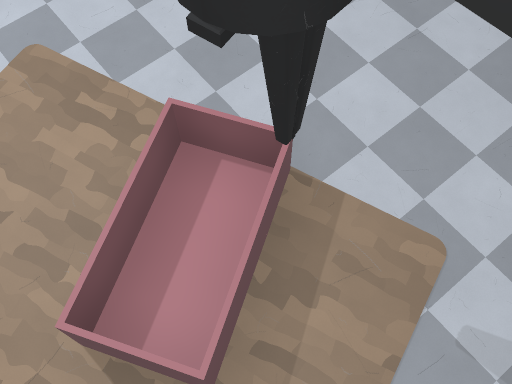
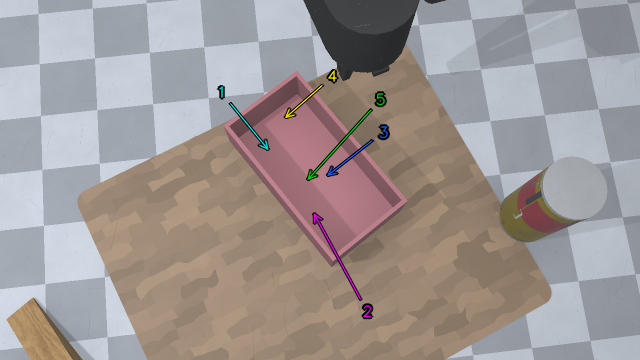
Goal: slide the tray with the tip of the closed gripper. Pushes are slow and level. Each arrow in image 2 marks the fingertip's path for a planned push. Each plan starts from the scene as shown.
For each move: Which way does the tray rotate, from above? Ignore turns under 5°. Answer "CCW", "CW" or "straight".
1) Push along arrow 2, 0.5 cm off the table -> CW
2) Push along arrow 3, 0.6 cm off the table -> CW
